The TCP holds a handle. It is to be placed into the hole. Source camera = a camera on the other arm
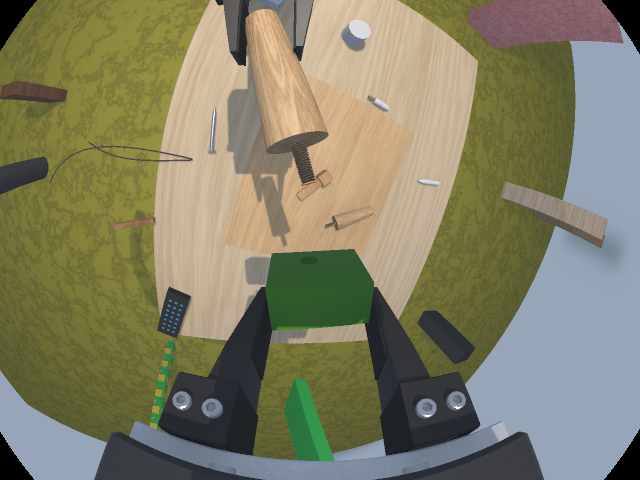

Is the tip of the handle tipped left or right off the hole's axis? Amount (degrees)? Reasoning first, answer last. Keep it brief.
Tip at (309,183)
50 mm back along its center line: (276,70)
If it were straight, that would be at (307,54)
The difference has a component of 32.9 px left
At about 2.62 px/mm, that's 32.9 / 2.62 = 12.6 mm
Its back end leans asin(12.6 / 50) = 15° that way, so its tip points right
Answer: 15° right
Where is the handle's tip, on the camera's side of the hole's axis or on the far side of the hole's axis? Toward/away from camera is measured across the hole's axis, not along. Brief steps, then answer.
Tip at (309,183), hole at (309,260)
Gap along the axis ≈ 29.1 mm
Pushed straight in, it lands at (310,255)
Its miss has a component of 4.6 px away from the camera
Scale that way ≈ 1.09 px/mm
Offset = 4.6 / 1.09 = 4.2 mm
Answer: Far side
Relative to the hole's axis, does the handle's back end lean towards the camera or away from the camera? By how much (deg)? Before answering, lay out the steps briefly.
If it were straight, the handle would be seen about 83° from end-on
It's seen about 93° from end-on
Its back end leans 93 - 83 = 10° away from the camera, so its tip points towards the camera
Answer: 10° away
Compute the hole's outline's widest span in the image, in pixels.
18
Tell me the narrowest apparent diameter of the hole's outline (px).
8
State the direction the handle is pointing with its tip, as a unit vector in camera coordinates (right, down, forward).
[0.27, 0.94, 0.19]
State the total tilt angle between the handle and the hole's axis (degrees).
18
